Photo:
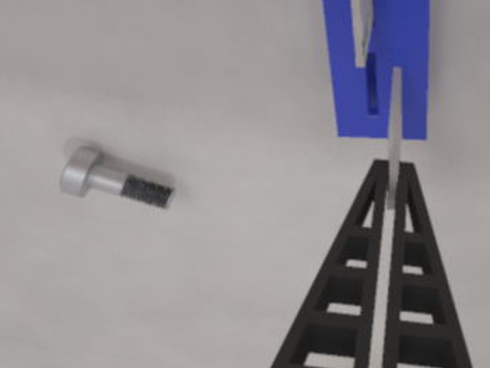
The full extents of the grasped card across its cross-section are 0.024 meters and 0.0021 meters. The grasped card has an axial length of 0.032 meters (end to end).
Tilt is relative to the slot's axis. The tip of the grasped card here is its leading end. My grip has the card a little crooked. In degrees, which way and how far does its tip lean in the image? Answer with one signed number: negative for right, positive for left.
3°
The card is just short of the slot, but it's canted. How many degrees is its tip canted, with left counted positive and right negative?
+3°
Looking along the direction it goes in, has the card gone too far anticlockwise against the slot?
No
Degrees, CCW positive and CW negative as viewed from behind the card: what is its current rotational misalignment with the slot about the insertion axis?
-5°
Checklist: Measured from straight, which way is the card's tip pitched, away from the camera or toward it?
The tip is pitched 7° away from the camera.
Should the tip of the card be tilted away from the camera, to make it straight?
No
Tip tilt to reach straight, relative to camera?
7° toward the camera.
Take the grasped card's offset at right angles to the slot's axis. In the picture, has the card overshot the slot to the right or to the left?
It has overshot to the right.
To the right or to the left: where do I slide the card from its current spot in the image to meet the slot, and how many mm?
To the left, 7 mm
